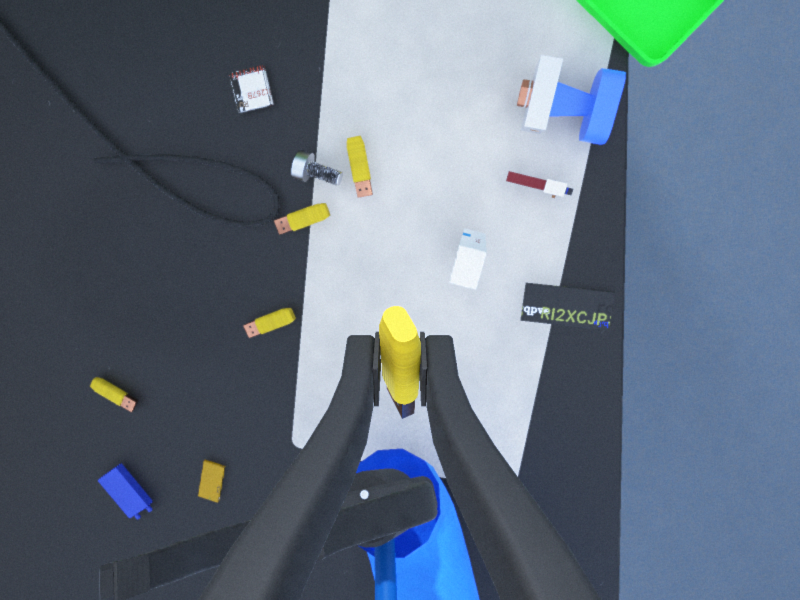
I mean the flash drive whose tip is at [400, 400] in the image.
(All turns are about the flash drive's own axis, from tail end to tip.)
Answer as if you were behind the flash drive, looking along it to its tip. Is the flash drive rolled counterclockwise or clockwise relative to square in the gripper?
counterclockwise

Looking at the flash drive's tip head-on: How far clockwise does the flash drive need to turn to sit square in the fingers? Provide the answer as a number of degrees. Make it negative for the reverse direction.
-26

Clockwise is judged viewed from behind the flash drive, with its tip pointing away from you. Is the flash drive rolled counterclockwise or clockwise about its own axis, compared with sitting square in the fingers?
counterclockwise
